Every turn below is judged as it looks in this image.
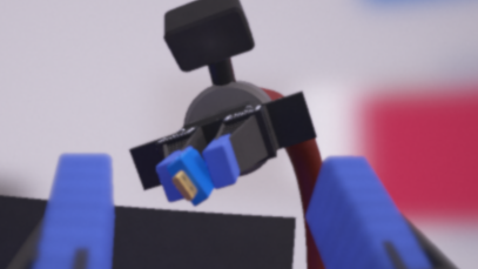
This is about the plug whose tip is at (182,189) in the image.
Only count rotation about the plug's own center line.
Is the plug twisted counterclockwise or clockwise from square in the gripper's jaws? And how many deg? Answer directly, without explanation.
counterclockwise, 17.1 deg
